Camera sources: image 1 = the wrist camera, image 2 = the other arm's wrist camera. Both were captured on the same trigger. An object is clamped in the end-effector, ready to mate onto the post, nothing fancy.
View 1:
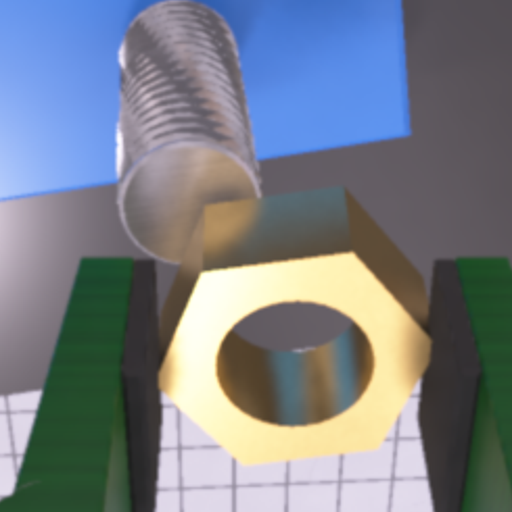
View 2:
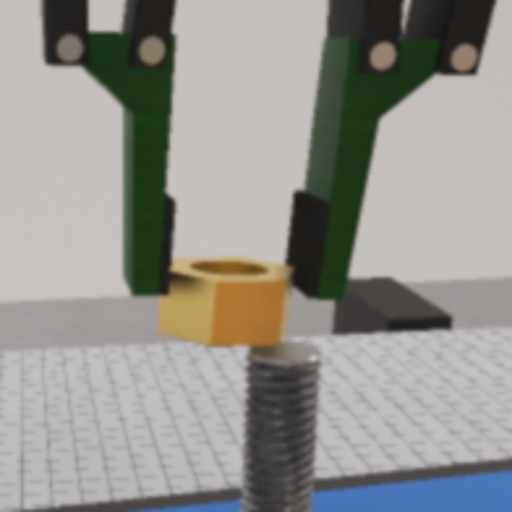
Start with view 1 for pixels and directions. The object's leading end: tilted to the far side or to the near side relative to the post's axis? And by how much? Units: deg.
0°
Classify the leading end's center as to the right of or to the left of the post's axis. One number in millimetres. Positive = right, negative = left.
9.6
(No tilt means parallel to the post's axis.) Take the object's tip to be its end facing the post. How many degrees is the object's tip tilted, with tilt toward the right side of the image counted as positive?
4°
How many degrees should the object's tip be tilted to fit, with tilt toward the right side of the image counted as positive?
-4°
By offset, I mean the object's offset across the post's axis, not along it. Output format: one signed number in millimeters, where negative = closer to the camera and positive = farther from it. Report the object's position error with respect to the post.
11.5
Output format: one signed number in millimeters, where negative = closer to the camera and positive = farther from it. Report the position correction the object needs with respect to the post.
-11.5
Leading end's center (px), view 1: (290, 292)
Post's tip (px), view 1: (190, 207)
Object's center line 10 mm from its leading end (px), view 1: (293, 345)
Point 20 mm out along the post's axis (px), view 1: (198, 311)
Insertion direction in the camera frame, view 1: [-0.07, -0.60, 0.80]
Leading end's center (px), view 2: (223, 331)
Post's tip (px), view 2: (284, 350)
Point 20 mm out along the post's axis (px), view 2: (289, 253)
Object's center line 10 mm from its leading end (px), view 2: (227, 285)
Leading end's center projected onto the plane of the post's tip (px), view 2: (223, 339)
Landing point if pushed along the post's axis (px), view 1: (288, 283)
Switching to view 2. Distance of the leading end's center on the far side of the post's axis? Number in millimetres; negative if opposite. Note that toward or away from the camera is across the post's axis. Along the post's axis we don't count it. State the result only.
7.8
